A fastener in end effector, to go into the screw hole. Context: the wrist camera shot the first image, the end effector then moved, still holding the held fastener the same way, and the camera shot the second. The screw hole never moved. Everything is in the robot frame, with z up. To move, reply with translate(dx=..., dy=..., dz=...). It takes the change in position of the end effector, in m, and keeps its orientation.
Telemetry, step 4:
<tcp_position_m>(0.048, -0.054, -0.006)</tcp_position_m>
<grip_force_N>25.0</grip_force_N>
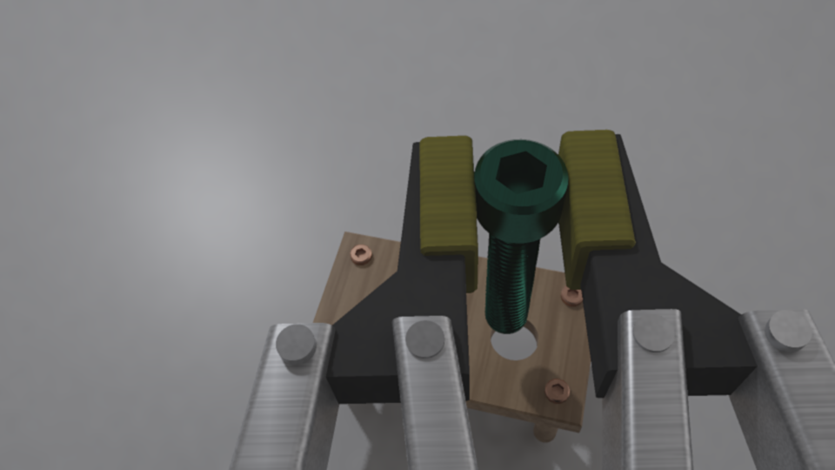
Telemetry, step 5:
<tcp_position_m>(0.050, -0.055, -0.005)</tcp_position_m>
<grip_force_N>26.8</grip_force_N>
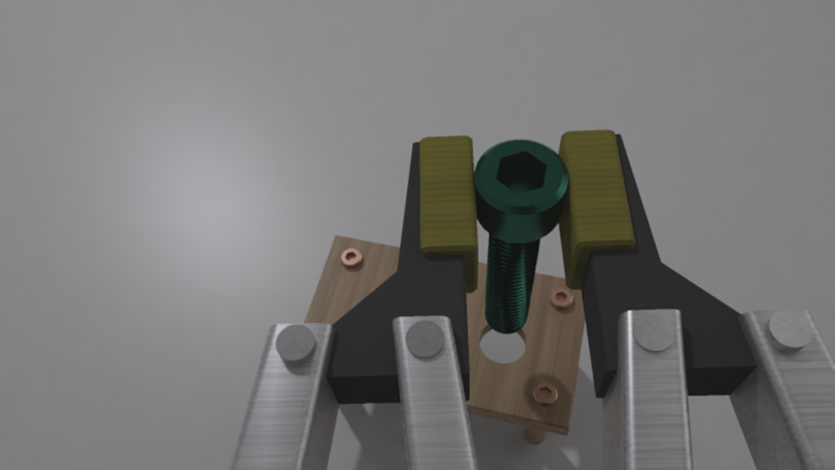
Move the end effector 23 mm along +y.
translate(dx=0.000, dy=0.023, dz=0.000)

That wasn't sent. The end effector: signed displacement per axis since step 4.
(0.002, -0.001, 0.001)
